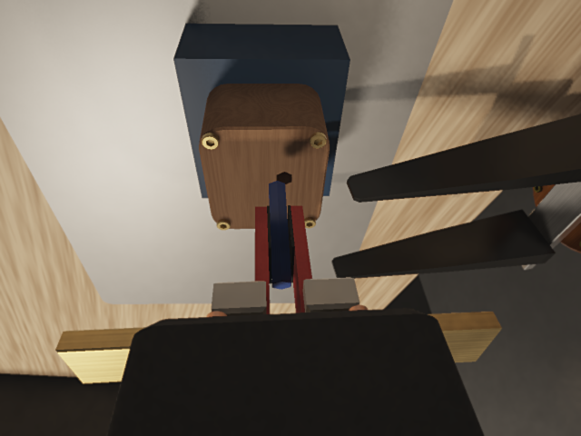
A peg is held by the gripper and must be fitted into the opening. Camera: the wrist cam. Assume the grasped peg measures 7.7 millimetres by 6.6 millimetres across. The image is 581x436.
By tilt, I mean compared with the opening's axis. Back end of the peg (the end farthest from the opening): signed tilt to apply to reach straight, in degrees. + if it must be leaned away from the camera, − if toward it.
-9°

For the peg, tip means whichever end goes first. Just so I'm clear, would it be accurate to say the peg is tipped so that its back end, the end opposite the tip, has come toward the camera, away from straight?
No

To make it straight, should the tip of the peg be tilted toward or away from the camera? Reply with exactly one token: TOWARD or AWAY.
AWAY

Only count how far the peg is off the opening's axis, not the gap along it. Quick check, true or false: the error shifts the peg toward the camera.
True

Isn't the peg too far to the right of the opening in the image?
No
